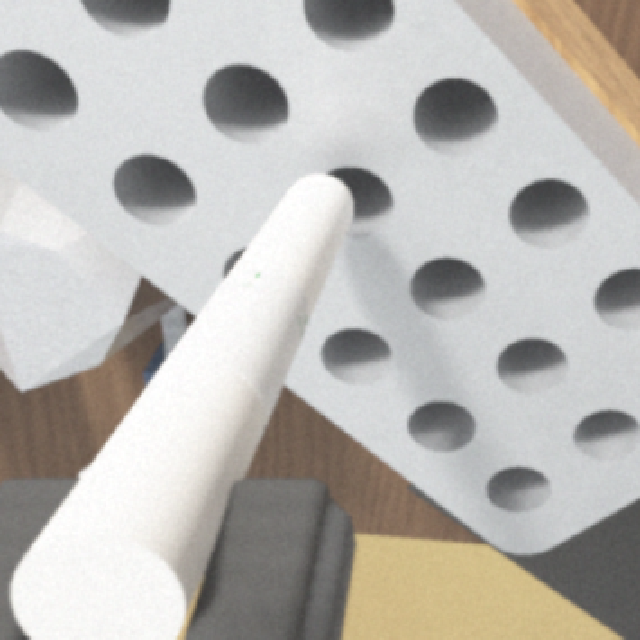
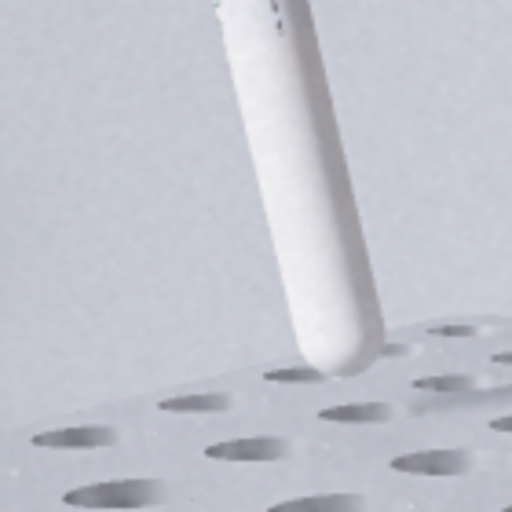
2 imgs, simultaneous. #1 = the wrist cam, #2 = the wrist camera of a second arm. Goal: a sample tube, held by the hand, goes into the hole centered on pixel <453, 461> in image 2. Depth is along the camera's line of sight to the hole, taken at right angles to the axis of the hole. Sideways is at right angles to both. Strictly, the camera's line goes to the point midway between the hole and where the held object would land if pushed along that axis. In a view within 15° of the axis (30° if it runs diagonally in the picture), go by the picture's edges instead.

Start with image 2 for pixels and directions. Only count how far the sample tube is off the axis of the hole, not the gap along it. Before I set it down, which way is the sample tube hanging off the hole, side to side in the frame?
Left
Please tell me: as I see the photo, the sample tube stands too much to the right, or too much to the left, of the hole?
Too much to the left
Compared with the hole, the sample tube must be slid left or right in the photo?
Right
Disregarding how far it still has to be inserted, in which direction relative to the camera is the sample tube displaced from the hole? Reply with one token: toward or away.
away
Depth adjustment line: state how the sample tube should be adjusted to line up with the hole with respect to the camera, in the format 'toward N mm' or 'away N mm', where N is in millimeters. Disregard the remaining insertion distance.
toward 27 mm
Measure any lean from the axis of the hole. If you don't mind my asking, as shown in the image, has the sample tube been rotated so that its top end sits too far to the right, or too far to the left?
Its top end sits 11° too far to the left.
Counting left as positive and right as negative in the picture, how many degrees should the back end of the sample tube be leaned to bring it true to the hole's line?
-11°
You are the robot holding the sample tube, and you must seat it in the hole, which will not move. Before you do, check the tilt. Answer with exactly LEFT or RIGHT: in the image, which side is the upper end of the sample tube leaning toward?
LEFT
